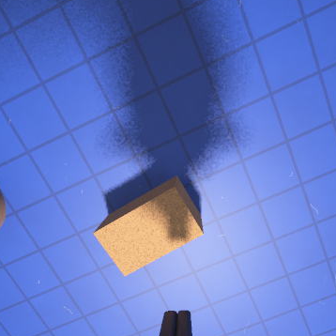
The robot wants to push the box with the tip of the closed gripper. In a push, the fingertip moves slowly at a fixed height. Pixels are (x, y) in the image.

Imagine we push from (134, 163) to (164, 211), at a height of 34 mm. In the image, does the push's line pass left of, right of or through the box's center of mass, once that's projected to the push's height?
Right of it

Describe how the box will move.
It slides, and turns clockwise by about 20° (seen from above).
